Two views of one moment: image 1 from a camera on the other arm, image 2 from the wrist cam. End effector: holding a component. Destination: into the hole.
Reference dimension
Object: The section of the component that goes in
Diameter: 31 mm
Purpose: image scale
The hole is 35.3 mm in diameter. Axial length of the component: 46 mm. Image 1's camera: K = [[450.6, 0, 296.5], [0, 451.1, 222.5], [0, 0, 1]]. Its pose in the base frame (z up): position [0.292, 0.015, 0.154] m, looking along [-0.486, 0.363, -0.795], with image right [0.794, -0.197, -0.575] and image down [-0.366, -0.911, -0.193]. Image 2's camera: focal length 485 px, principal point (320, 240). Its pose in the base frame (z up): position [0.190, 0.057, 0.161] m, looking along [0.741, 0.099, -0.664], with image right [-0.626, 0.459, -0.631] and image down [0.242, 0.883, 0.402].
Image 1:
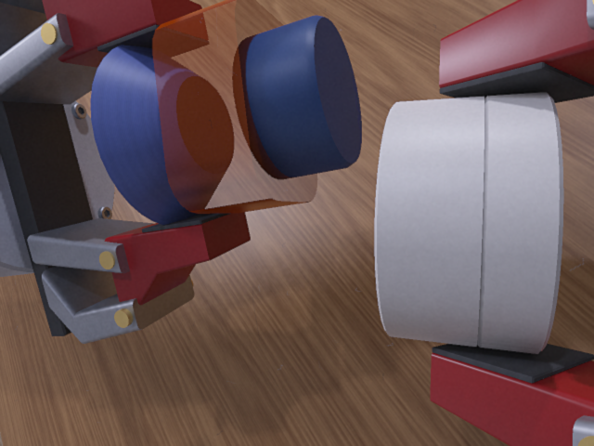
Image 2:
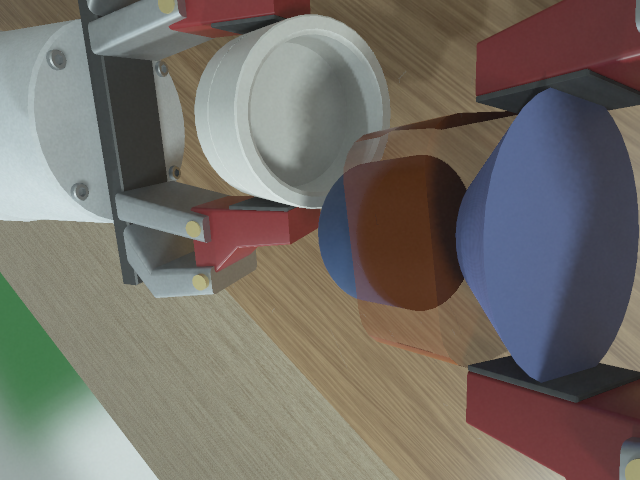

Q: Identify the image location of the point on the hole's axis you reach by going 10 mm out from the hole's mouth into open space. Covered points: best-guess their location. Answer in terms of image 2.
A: (347, 114)
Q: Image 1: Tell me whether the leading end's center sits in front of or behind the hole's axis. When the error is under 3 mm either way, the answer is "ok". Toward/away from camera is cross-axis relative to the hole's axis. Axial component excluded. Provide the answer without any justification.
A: behind
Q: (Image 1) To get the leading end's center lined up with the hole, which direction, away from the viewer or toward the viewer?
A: toward
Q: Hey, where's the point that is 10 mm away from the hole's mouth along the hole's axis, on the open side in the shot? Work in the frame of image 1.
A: (345, 218)
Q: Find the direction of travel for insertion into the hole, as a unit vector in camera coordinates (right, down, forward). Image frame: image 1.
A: [0.93, 0.03, -0.36]
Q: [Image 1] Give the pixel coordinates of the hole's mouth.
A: (397, 219)
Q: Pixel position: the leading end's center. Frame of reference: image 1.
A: (341, 92)
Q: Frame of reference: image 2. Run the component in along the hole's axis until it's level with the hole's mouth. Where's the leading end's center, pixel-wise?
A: (338, 223)
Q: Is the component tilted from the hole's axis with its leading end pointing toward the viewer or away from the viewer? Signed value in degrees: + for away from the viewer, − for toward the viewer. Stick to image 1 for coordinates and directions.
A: -1.2
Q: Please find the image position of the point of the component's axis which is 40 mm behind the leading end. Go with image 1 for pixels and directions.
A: (184, 131)
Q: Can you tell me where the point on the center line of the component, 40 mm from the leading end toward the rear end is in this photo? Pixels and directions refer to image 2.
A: (538, 235)
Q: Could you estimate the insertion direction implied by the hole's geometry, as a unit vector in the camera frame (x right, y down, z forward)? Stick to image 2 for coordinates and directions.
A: [-0.56, -0.18, 0.81]
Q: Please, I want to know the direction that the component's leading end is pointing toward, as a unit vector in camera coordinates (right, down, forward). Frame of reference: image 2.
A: [-0.58, -0.03, 0.81]
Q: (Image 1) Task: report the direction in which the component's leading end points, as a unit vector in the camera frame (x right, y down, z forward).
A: [0.91, -0.12, -0.40]
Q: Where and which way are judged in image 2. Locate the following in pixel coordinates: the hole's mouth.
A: (321, 115)
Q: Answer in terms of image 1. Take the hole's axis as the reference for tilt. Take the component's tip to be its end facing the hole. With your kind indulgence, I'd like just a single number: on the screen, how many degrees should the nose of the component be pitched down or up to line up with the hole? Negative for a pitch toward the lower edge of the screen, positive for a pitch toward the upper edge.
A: -8.9°
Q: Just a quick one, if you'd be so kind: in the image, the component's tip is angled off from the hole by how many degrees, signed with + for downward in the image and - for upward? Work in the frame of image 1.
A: -8.9°
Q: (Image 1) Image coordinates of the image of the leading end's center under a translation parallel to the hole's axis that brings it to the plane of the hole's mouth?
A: (403, 87)
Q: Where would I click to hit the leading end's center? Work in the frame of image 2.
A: (370, 231)
